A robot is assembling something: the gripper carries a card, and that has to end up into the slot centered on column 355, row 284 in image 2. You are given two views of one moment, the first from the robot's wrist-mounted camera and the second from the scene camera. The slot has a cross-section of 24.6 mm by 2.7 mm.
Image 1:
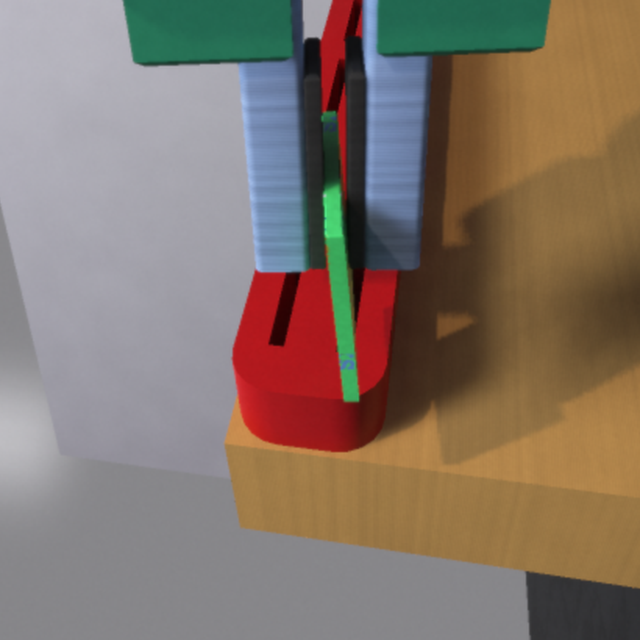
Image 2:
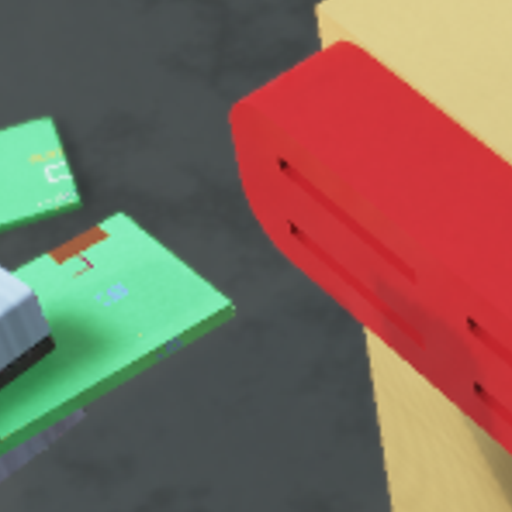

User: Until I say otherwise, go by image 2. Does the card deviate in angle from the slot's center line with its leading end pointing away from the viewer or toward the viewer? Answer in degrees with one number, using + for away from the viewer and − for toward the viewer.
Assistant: +1.3
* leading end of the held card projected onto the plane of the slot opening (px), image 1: x=349, y=384
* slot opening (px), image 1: x=352, y=297
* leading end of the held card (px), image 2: x=177, y=262
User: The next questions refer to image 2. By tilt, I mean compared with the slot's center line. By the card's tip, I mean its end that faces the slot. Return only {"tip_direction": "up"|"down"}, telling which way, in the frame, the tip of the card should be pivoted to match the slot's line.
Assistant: {"tip_direction": "up"}
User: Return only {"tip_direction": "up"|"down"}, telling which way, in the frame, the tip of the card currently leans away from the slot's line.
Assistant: {"tip_direction": "down"}
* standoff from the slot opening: 12 mm
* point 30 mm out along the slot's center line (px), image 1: x=351, y=162
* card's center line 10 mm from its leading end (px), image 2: x=105, y=303
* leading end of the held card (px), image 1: x=348, y=334
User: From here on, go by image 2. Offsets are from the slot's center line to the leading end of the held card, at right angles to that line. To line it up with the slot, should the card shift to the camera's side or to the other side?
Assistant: the camera's side
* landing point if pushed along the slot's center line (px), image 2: x=260, y=208
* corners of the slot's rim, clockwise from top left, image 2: x=289, y=219, x=423, y=336, x=425, y=351, x=291, y=235
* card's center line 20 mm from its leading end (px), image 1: x=338, y=237
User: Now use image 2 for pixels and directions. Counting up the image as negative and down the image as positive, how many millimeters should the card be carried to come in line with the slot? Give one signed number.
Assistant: +14 mm
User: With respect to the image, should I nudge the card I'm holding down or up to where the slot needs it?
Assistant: down
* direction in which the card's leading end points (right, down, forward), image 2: [0.75, -0.45, 0.48]
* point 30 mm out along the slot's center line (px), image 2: x=143, y=429
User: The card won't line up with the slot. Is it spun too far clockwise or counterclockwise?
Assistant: It's spun 9.1° too far counterclockwise.
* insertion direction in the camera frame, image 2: [0.73, -0.50, 0.46]
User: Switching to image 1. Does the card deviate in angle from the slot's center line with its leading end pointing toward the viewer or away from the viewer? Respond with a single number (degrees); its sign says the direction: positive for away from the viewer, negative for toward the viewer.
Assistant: +1.2
